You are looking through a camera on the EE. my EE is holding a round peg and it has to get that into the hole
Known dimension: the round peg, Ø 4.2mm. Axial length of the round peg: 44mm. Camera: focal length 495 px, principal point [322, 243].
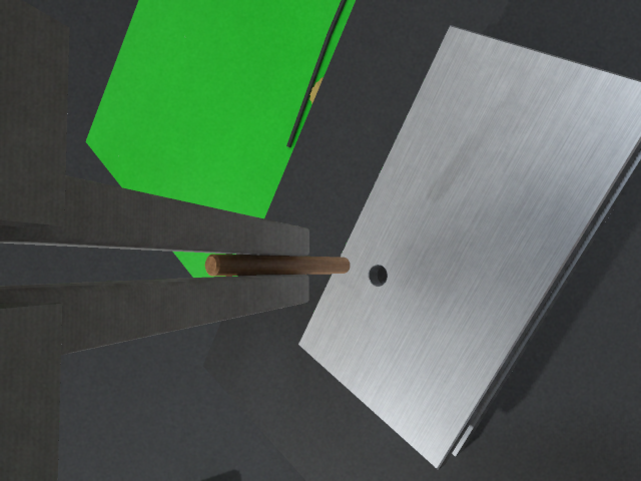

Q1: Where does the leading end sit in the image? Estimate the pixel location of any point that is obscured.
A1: [344, 265]
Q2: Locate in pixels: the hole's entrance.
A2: [377, 275]
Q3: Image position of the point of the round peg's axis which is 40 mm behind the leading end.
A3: [225, 265]
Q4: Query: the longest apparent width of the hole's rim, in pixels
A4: 21 px
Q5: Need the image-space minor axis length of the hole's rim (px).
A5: 18 px
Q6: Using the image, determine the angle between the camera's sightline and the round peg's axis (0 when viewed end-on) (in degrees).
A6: 35°
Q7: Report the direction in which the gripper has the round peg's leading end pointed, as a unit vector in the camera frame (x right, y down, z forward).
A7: [0.61, 0.04, 0.79]
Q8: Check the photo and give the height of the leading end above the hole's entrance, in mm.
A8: 16.3 mm
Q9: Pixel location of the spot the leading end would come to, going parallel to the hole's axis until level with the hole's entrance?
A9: [377, 265]
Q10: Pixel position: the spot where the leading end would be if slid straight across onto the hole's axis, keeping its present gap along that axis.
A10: [344, 276]
